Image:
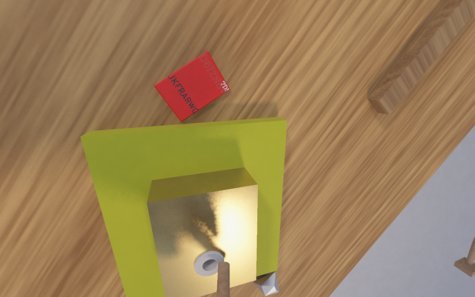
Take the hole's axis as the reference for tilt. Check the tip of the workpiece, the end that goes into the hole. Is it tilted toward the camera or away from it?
Toward the camera
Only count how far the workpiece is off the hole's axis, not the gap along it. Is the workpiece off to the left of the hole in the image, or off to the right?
It's off to the right.
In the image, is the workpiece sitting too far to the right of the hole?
Yes
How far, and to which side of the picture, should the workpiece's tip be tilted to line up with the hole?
15.5° to the left
